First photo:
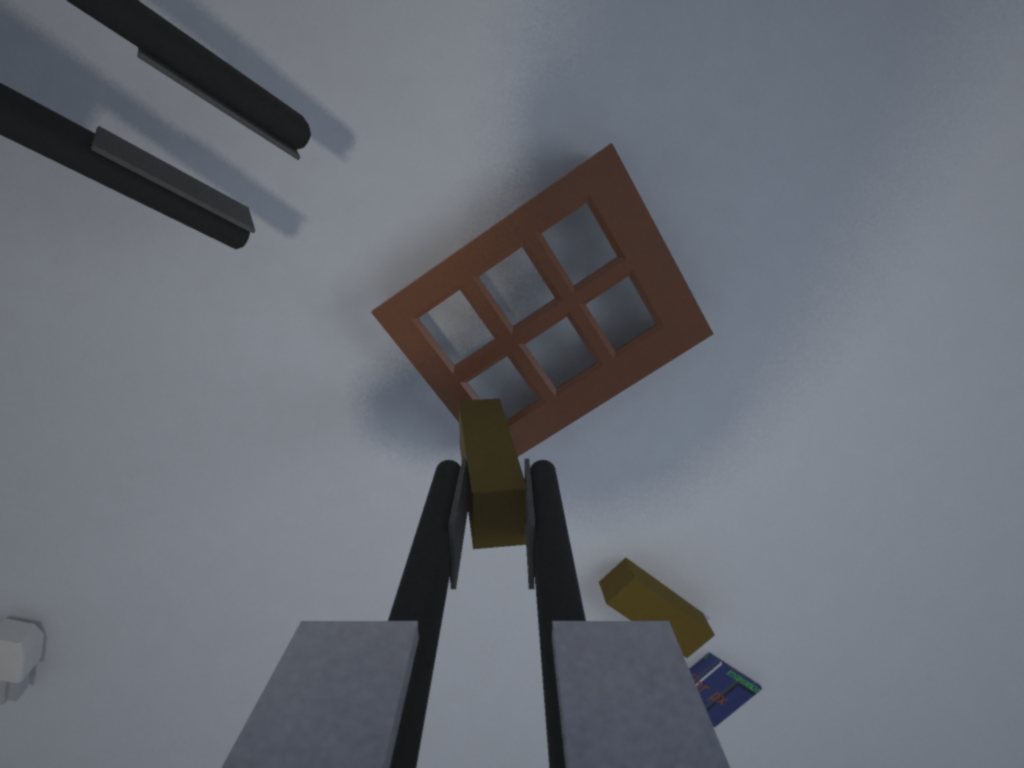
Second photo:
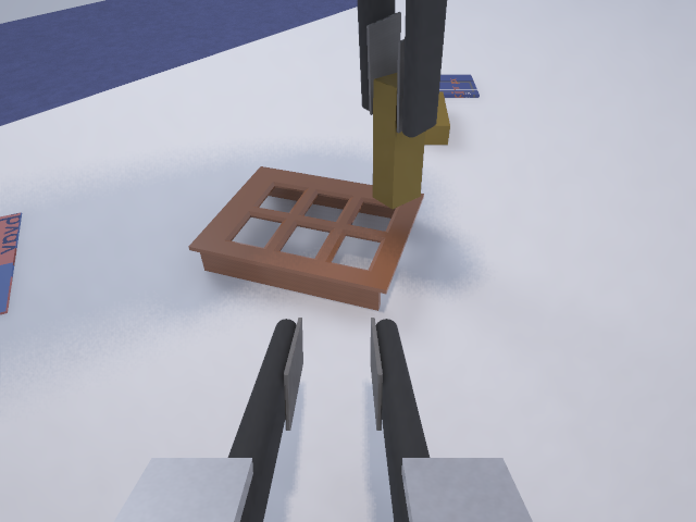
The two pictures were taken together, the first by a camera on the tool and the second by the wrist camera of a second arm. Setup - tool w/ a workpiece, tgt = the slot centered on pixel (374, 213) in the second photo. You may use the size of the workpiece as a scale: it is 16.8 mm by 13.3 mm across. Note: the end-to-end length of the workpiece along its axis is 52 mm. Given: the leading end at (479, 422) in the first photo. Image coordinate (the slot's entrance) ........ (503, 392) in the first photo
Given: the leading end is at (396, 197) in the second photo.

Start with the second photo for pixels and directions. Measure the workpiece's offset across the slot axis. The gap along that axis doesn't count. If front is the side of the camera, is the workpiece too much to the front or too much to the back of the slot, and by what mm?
Too much to the front, 2.9 mm.
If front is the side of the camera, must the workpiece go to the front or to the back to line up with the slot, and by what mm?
To the back, 2.9 mm.
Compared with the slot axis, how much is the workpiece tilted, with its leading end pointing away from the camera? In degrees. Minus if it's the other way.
-3
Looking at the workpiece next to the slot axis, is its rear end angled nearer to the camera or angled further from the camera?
Further
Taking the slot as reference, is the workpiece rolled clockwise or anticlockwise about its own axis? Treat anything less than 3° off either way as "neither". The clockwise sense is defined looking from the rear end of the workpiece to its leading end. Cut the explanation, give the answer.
Clockwise
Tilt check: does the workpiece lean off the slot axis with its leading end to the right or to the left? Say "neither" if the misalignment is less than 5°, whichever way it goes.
neither
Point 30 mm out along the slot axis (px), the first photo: (511, 432)
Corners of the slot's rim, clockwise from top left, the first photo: (467, 383), (507, 357), (539, 401), (499, 426)
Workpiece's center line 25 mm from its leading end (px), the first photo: (487, 462)
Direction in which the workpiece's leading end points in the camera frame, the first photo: [-0.14, -0.40, 0.90]
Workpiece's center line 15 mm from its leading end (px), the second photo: (397, 166)
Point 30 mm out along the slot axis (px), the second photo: (375, 156)
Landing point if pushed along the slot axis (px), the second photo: (395, 218)
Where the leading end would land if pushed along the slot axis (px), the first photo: (478, 407)
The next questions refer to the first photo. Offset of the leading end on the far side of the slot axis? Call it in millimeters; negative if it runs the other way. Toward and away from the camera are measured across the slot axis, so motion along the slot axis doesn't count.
4.1
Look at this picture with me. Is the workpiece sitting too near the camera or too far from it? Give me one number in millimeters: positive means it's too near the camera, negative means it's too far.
-4.1 mm
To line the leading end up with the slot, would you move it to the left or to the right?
Right
